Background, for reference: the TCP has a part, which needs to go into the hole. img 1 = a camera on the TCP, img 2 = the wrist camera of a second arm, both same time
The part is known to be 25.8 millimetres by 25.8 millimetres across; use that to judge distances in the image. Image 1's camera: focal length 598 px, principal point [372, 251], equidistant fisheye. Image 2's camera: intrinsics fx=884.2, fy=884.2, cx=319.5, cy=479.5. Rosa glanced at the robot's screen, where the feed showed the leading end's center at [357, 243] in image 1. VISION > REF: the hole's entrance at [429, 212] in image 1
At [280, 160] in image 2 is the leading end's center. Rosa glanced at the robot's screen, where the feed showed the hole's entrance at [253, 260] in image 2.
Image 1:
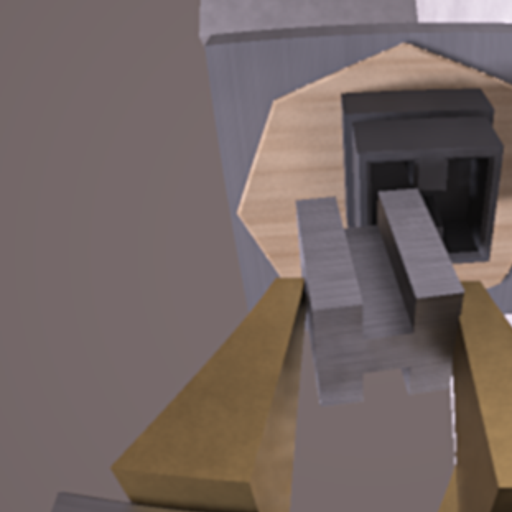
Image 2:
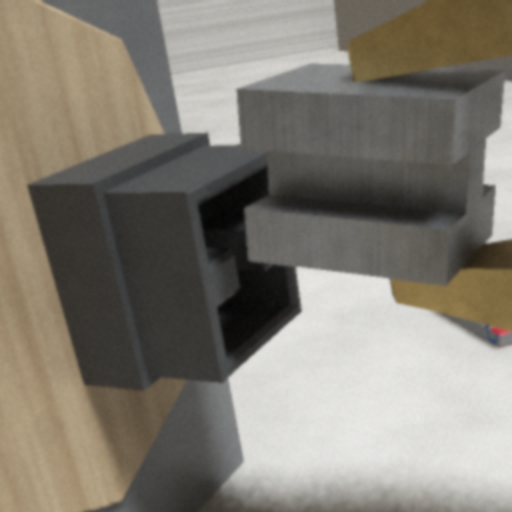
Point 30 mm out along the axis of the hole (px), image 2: [410, 264]
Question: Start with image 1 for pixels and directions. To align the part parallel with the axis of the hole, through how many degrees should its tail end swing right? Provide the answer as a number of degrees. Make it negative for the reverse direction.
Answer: -5
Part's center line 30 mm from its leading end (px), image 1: [384, 340]
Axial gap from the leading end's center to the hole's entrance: 8.9 mm
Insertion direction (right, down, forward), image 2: [-0.91, -0.12, 0.40]
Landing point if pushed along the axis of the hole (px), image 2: [233, 161]
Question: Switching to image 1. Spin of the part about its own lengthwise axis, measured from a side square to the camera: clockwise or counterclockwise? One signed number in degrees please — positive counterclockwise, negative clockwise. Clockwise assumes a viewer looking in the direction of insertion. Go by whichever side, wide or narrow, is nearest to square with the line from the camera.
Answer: -12
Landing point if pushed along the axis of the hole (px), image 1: [354, 220]
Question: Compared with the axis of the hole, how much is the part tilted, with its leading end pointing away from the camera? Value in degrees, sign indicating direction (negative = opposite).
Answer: -1
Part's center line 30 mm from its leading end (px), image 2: [455, 174]
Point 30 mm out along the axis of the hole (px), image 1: [454, 297]
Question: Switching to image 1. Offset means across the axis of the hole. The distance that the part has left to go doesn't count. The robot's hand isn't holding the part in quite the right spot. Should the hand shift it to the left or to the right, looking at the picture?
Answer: It should shift it to the right.
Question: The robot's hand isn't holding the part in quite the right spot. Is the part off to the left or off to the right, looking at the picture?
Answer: It's off to the left.
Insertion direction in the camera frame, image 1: [-0.09, -0.61, 0.79]
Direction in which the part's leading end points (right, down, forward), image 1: [-0.18, -0.61, 0.77]
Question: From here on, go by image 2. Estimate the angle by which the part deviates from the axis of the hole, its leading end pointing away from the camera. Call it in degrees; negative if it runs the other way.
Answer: -1
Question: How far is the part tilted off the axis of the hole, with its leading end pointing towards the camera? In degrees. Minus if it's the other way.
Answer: 1
